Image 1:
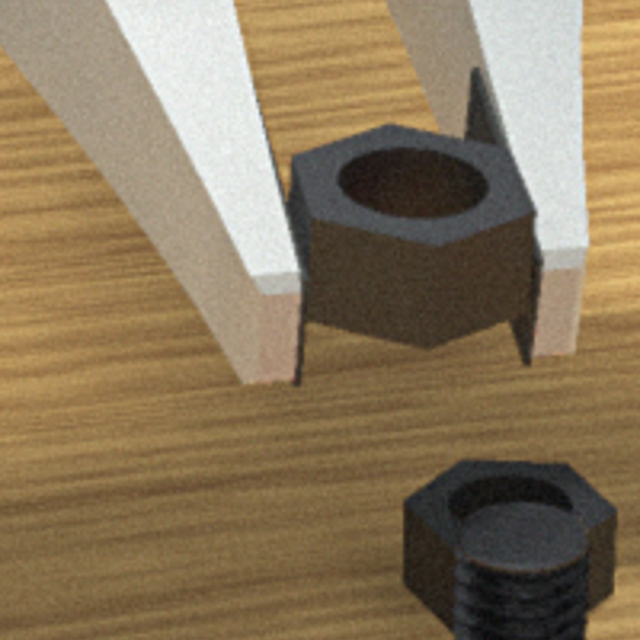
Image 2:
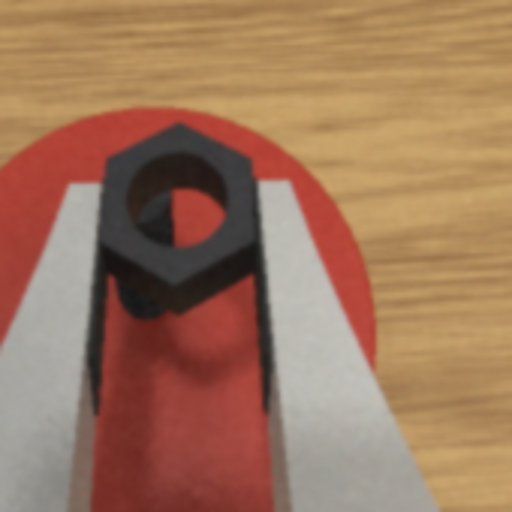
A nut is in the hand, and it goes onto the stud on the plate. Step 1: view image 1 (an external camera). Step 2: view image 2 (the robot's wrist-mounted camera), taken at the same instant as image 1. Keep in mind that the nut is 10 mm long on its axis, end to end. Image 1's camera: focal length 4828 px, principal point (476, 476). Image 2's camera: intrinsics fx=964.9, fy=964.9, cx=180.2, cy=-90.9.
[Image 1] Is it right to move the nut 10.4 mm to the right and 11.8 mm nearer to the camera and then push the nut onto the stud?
Not yet. Tilt the nut's top 3 deg to the left and 3 deg further from the camera, pivoting on its bottom. Then make that move, and slide it straight on.
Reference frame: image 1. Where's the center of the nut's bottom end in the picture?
(405, 287)
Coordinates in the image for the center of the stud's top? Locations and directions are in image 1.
(522, 533)
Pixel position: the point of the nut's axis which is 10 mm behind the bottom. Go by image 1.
(413, 185)
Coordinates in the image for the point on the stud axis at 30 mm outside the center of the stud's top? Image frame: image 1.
(531, 215)
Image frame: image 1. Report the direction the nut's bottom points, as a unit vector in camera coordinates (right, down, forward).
[-0.07, 0.85, 0.52]
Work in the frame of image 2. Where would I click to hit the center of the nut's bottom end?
(181, 233)
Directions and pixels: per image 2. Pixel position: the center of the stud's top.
(135, 190)
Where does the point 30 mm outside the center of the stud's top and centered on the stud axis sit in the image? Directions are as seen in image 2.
(124, 95)
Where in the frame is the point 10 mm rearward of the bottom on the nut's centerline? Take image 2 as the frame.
(177, 198)
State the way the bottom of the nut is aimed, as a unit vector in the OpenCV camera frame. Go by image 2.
[0.06, 0.69, 0.72]
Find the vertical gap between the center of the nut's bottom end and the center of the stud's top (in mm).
17.3
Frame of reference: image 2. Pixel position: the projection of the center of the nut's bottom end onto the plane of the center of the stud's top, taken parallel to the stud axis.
(183, 279)
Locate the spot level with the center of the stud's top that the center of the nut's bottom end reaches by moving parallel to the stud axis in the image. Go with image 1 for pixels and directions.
(403, 465)
